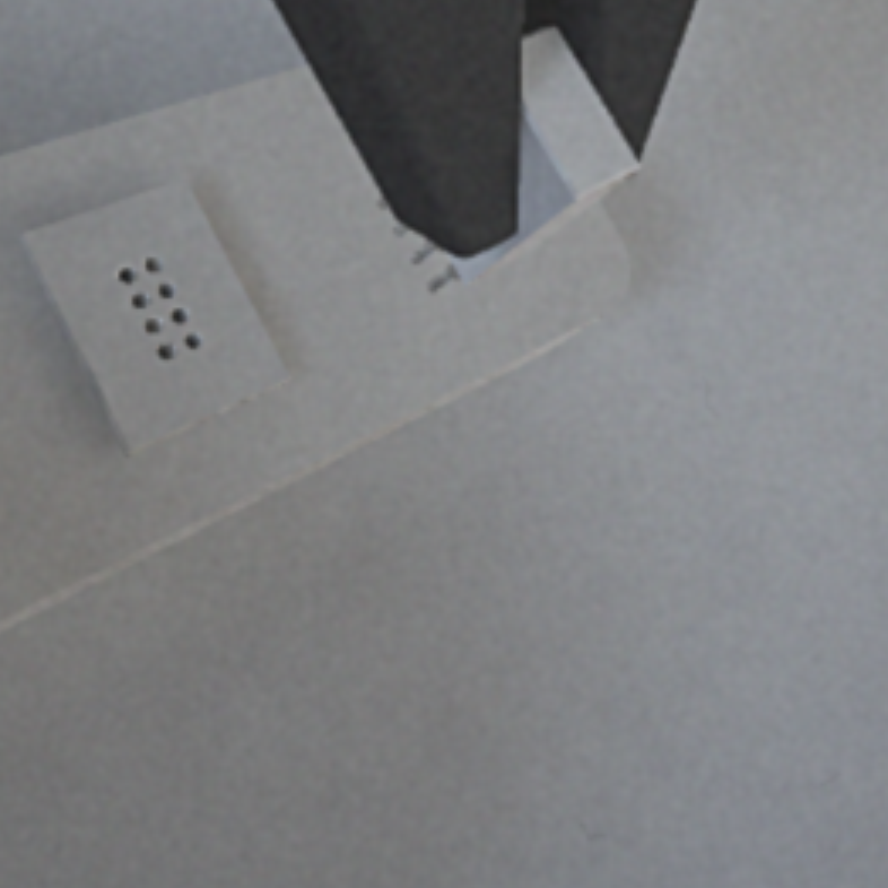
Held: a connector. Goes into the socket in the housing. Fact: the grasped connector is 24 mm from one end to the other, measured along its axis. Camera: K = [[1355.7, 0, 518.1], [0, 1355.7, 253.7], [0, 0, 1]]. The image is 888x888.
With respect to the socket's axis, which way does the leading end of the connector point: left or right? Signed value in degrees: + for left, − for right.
-1

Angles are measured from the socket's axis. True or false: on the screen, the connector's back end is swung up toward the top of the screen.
False

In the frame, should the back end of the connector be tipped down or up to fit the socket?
up

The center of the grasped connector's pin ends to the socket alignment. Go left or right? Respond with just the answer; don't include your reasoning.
Left

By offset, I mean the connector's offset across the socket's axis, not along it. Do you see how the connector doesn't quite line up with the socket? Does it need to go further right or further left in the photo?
It needs to go further left.

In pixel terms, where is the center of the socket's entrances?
(160, 307)

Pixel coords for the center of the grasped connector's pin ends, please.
(420, 238)

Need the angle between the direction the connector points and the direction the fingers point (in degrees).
42°

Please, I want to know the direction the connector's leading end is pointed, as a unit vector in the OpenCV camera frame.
[-0.45, 0.34, 0.82]

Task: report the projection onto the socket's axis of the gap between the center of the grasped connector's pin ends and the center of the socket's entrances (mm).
22.6 mm

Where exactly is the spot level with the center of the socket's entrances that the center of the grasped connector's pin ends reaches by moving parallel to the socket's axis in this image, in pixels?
(318, 332)

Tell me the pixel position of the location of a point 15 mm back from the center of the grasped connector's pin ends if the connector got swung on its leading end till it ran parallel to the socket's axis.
(509, 157)
